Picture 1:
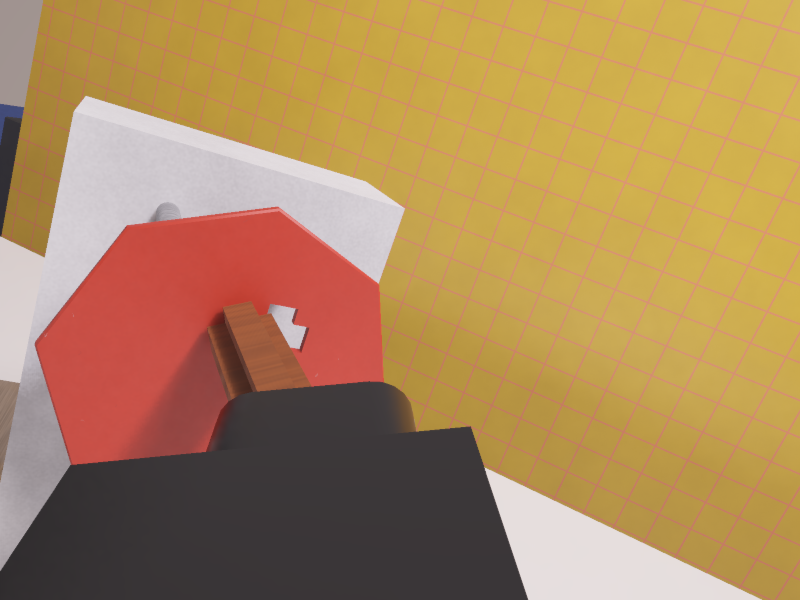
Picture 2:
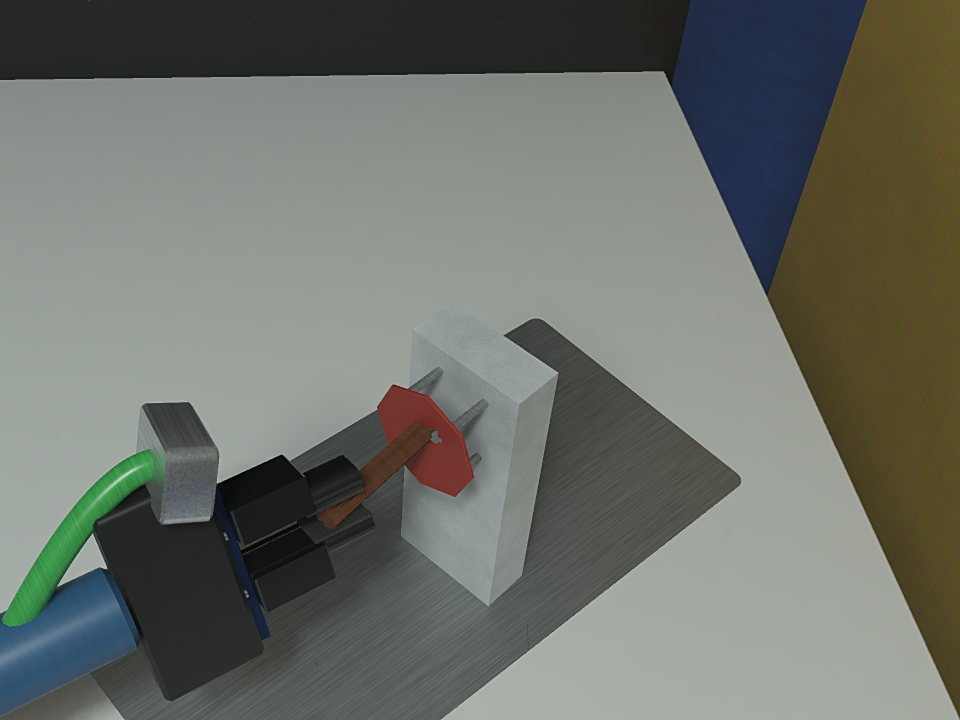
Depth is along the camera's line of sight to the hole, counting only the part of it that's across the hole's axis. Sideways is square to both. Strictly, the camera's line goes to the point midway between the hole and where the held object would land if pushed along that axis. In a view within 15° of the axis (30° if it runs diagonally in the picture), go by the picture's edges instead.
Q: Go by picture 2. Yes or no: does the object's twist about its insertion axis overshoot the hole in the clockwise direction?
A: No

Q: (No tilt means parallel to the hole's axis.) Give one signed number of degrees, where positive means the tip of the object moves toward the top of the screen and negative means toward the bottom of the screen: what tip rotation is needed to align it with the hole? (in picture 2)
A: -4

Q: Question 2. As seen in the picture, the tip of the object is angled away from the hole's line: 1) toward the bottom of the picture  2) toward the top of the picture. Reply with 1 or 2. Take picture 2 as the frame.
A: 2

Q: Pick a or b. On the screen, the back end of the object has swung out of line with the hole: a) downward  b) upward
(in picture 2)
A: a

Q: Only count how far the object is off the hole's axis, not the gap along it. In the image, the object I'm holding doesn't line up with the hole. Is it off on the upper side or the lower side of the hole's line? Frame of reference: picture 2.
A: upper

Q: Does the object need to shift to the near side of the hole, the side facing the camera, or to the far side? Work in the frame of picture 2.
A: near

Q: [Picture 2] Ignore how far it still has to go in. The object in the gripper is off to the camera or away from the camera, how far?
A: Away from the camera, 4 mm.

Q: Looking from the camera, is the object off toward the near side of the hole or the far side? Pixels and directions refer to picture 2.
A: Far side
